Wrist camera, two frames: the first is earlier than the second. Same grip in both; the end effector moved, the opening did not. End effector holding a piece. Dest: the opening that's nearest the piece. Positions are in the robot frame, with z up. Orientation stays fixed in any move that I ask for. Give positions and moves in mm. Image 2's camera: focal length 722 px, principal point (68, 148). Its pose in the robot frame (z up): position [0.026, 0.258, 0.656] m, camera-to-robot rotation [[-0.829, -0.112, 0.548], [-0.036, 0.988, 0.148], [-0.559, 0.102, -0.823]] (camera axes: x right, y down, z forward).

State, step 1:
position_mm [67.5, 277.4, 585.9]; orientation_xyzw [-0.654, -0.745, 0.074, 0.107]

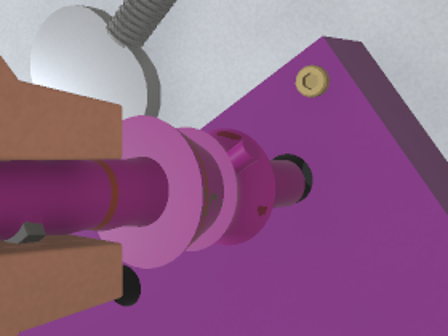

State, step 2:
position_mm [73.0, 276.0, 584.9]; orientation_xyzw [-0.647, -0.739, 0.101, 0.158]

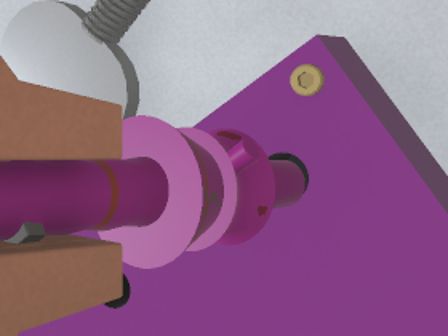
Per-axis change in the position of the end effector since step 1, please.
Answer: [5.5, -1.4, -1.0]
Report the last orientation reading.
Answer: [-0.647, -0.739, 0.101, 0.158]
